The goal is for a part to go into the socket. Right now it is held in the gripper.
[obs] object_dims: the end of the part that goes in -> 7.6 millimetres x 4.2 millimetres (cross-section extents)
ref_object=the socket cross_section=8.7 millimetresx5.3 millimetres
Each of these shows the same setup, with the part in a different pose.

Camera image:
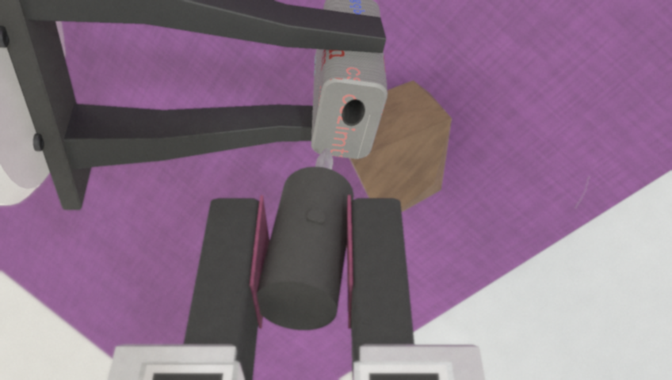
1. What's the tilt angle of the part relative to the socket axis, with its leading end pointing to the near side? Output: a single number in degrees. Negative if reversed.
-1
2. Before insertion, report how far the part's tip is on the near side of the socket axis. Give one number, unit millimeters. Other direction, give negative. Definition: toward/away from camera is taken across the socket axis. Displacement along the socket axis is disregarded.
-6.5
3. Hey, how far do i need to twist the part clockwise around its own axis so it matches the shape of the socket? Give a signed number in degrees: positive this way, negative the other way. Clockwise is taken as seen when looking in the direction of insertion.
-2
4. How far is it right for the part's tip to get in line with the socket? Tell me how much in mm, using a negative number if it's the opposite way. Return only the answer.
+7.2
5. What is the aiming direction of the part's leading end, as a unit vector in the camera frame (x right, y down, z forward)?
[0.13, -0.73, 0.67]

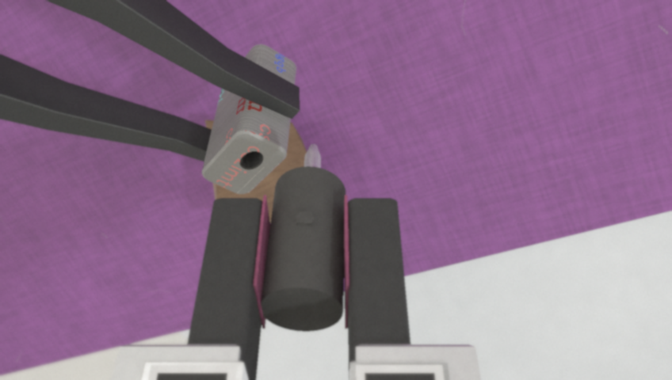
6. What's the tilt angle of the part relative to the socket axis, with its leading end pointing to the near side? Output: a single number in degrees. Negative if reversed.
0
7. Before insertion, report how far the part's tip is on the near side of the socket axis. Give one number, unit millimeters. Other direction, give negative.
+21.6
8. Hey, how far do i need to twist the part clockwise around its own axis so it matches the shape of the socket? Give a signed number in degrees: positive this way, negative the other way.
+37
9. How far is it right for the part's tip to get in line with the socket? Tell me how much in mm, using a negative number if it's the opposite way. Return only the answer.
-16.8
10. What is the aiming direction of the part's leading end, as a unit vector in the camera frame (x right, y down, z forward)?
[0.03, -0.77, 0.63]

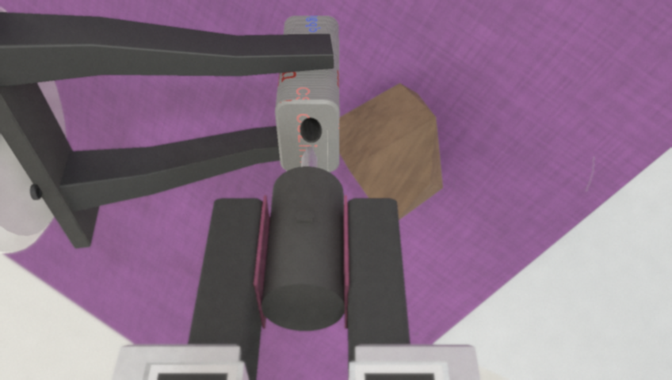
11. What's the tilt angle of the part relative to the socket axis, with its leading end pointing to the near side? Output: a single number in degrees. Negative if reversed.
0
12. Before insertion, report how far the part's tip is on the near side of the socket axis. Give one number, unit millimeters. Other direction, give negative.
0.0
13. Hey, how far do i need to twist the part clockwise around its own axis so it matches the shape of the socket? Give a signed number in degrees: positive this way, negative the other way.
0
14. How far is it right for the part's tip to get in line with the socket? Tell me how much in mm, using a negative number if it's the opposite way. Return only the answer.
0.0
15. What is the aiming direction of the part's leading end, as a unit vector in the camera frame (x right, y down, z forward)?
[0.00, -0.75, 0.66]

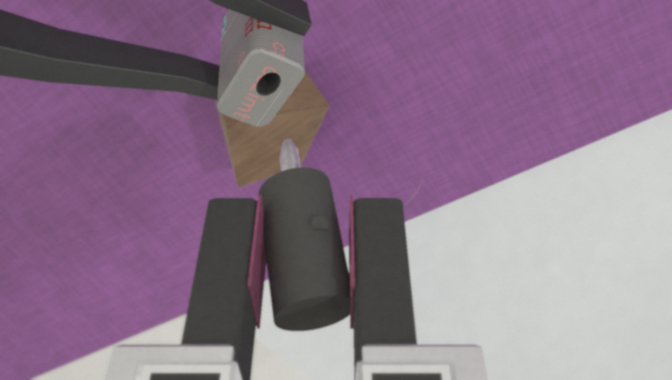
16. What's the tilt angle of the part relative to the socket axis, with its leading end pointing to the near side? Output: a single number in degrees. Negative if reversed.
+5
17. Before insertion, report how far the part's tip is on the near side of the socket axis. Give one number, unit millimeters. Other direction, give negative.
+0.6
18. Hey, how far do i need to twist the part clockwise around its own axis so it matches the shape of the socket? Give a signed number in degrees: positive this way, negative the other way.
+11
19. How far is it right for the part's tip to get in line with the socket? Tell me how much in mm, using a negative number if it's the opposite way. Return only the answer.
-4.6
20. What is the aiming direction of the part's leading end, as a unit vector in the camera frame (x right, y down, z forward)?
[-0.17, -0.83, 0.53]

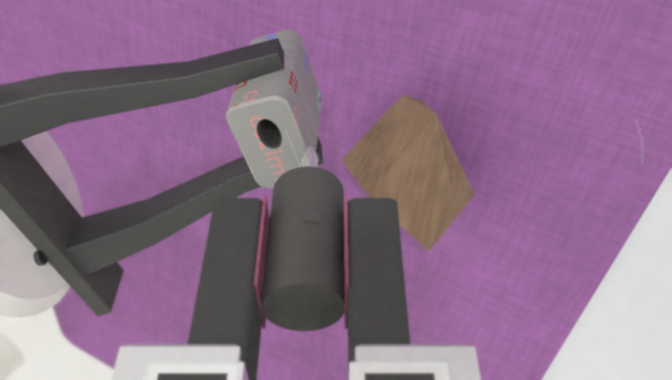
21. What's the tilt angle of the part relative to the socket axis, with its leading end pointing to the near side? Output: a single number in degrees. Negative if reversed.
+9
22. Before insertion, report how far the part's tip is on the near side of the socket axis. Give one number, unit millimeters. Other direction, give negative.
-3.0
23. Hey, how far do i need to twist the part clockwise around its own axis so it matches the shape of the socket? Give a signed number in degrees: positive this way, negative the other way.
-25
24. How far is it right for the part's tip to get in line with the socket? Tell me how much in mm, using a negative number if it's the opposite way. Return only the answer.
-11.2
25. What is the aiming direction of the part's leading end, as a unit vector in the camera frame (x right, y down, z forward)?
[0.00, -0.75, 0.66]

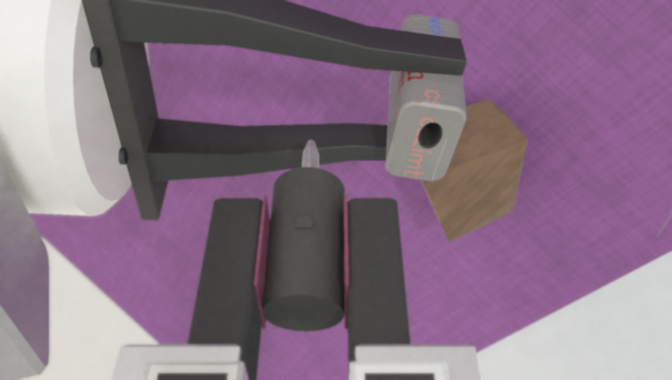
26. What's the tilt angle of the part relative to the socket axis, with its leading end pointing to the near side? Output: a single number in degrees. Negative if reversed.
+7
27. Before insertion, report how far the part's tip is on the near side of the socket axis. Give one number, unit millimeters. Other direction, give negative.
-1.2
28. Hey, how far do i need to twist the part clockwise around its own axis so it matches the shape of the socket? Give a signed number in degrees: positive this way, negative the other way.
+7
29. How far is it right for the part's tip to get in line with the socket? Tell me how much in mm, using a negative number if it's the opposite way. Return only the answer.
+30.7
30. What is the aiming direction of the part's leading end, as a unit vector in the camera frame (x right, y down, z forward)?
[0.01, -0.82, 0.57]

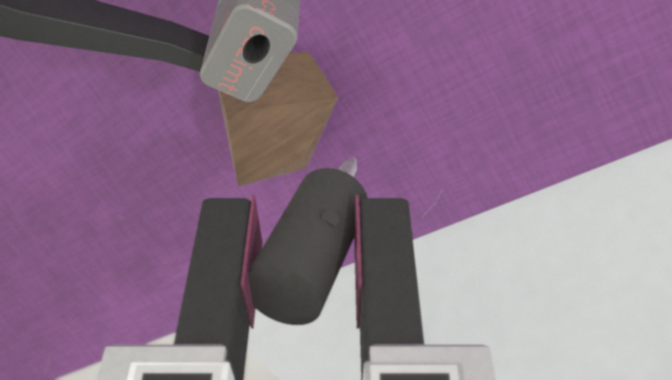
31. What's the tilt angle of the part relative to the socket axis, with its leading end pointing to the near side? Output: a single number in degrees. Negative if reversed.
-5
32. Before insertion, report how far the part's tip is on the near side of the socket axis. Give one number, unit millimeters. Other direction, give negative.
-23.0
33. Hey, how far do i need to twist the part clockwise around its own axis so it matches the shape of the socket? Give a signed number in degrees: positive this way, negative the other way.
+4
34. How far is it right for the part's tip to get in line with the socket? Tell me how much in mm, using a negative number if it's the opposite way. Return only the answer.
-26.0
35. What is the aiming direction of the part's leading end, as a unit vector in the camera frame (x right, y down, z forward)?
[0.33, -0.64, 0.70]

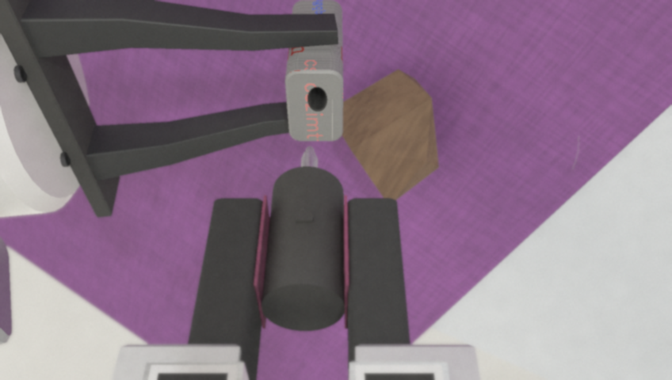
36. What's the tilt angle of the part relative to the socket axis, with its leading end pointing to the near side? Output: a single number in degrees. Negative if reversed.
+2
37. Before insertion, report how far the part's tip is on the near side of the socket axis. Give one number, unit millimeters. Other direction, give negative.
+4.2
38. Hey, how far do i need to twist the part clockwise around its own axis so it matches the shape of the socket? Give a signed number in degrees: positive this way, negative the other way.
0
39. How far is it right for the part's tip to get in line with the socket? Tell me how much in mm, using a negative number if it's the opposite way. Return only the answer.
+1.5
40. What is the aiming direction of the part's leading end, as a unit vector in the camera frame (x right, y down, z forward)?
[0.00, -0.75, 0.66]
